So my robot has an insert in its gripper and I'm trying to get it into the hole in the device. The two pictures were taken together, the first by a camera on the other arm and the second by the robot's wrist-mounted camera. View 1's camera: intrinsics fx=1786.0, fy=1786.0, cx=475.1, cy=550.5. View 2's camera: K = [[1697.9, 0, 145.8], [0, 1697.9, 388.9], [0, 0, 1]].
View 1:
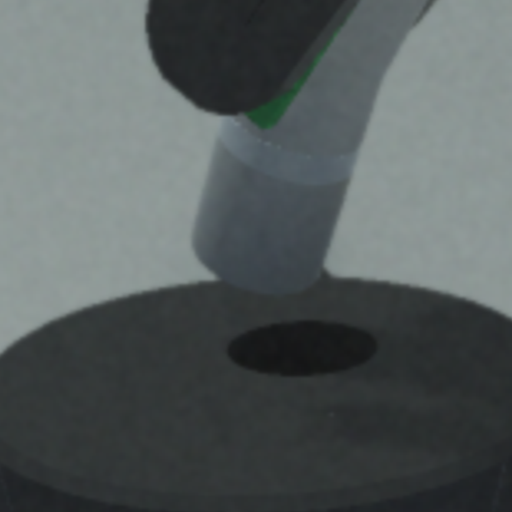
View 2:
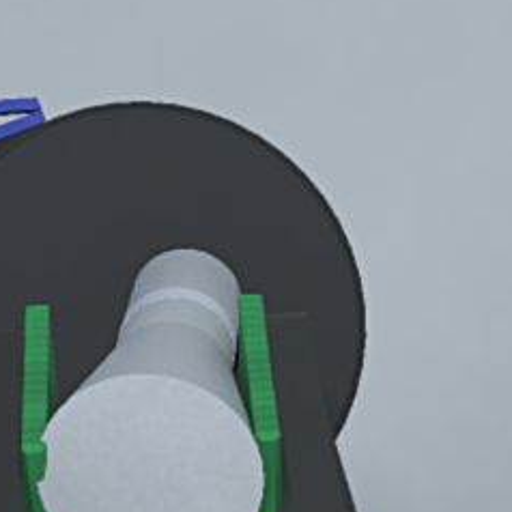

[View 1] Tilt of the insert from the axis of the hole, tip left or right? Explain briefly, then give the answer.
Tip at (255, 257)
10 mm back along its center line: (281, 164)
If it were straight, that would be at (249, 151)
The difference has a component of 32.0 px right
At about 11.14 px/mm, that's 32.0 / 11.14 = 2.9 mm
Its back end leans asin(2.9 / 10) = 17° that way, so its tip points left
Answer: Left
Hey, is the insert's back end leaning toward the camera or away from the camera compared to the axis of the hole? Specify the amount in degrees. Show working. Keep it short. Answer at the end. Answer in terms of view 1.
If it were straight, the insert would be seen about 72° from end-on
It's seen about 59° from end-on
Its back end leans 72 - 59 = 13° toward the camera, so its tip points away from the camera
Answer: Toward, 13 degrees
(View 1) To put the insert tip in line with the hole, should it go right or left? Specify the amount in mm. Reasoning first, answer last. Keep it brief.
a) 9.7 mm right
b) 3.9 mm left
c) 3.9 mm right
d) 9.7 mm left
Tip at (255, 257), hole at (302, 347)
Gap along the axis ≈ 8.5 mm
Pushed straight in, it lands at (260, 342)
Its miss has a component of 41.7 px left
Scale that way ≈ 10.56 px/mm
Offset = 41.7 / 10.56 = 3.9 mm
Answer: c
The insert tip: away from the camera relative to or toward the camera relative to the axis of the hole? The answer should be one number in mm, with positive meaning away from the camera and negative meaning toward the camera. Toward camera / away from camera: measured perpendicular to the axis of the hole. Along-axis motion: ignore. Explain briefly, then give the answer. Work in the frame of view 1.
Tip at (255, 257), hole at (302, 347)
Gap along the axis ≈ 8.5 mm
Pushed straight in, it lands at (260, 342)
Its miss has a component of 6.9 px away from the camera
Scale that way ≈ 3.83 px/mm
Offset = 6.9 / 3.83 = 1.8 mm
Answer: 1.8
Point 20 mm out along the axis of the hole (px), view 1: (292, 138)
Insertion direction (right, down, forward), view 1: [0.00, 0.88, 0.47]
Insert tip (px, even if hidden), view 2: (186, 298)
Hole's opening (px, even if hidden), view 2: (189, 332)
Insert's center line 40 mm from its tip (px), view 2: (152, 462)
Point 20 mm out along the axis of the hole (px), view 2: (188, 341)
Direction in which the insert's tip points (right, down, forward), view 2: [0.10, -0.43, 0.90]
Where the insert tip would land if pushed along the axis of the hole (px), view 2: (187, 296)
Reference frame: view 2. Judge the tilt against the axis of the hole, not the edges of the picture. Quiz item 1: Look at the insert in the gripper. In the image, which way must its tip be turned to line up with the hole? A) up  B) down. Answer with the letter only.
B
